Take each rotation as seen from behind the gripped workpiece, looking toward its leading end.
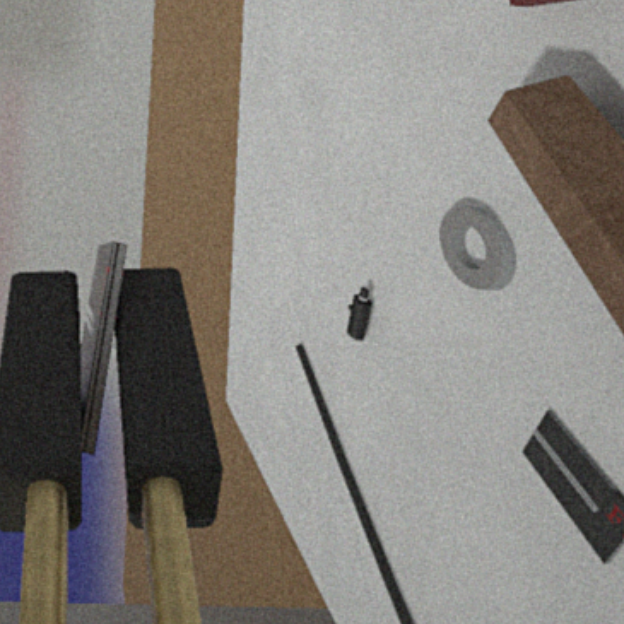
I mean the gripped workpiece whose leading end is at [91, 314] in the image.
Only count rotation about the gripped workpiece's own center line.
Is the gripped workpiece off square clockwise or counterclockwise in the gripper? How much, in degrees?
clockwise, 14 degrees

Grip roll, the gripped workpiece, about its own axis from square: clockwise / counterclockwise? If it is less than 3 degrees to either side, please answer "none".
clockwise
